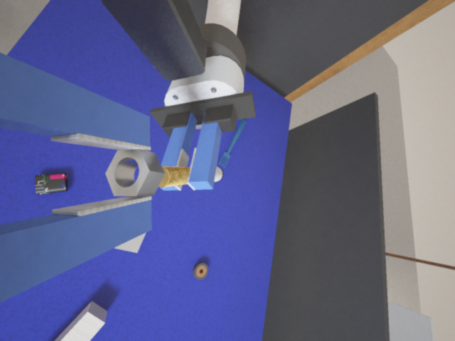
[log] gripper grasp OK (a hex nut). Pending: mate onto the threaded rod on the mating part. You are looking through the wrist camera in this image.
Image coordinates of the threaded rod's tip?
(160, 177)
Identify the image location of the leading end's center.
(144, 174)
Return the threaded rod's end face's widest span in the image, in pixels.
21 px
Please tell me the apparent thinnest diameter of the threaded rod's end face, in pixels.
18 px
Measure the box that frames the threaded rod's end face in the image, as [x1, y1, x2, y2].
[151, 166, 169, 187]
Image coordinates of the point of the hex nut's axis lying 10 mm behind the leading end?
(126, 172)
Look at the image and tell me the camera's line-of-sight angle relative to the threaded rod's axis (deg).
37.3°
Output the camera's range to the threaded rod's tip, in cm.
9.9 cm
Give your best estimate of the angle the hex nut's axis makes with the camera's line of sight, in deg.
41.8°
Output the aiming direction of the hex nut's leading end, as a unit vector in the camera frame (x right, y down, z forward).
[0.27, 0.13, 0.96]
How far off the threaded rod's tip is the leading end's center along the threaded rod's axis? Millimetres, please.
13.0 mm
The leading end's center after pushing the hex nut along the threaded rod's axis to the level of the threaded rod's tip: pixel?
(162, 174)
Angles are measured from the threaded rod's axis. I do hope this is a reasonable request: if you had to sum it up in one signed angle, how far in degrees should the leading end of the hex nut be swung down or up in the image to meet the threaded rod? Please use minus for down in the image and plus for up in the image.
+7.2°
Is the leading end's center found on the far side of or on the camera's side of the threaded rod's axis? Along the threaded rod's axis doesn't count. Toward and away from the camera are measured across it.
camera's side
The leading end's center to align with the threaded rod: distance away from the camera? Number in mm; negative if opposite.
1.7
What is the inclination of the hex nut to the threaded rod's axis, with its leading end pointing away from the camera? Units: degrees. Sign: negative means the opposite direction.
0.4
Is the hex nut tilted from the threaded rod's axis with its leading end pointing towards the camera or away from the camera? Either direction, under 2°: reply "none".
none
